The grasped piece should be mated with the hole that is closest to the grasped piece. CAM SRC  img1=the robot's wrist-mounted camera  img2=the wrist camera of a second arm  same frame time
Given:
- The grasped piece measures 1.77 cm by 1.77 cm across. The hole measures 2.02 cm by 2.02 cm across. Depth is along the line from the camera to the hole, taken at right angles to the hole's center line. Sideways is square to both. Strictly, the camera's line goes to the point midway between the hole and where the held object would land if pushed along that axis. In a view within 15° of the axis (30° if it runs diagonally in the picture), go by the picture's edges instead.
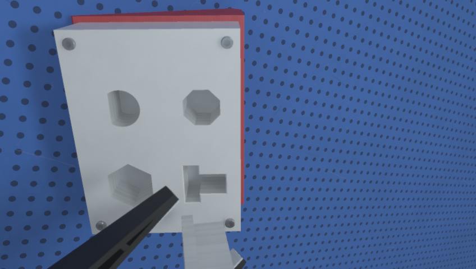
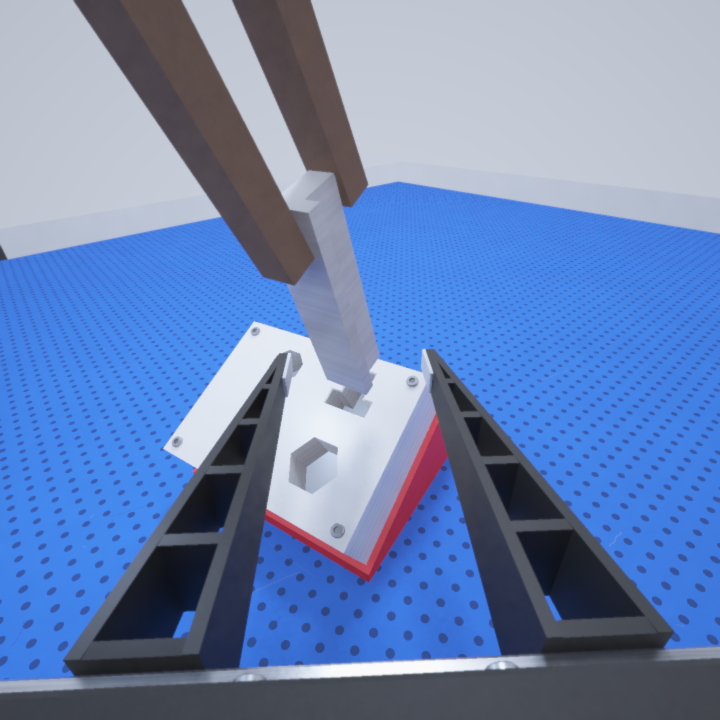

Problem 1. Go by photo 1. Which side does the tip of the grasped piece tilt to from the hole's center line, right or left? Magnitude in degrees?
Left, 9 deg
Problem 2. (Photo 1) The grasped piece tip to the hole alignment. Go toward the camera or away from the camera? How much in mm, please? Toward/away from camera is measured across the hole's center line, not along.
Toward, 9.9 mm
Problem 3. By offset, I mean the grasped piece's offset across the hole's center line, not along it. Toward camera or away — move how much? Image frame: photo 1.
9.9 mm toward the camera.
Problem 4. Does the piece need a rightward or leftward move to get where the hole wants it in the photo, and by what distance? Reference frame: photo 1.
Leftward, 1.1 mm
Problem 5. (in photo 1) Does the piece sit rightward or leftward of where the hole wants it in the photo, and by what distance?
Rightward, 1.1 mm
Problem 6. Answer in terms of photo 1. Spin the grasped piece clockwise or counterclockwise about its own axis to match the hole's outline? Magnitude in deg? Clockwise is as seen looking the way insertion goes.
Counterclockwise, 1 deg
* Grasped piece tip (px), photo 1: (202, 230)
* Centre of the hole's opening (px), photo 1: (204, 184)
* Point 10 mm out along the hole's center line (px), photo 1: (203, 195)
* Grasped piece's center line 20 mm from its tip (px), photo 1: (207, 262)
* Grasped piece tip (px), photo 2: (358, 369)
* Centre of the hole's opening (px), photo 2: (354, 389)
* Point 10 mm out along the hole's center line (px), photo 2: (347, 378)
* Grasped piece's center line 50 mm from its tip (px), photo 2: (324, 261)
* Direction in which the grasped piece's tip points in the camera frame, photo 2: [0.19, 0.64, 0.74]
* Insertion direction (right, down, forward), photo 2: [0.28, 0.53, 0.80]
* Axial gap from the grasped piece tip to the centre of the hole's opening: 22.7 mm
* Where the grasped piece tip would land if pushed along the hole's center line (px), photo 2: (374, 397)
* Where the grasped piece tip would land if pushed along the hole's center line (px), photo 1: (205, 202)
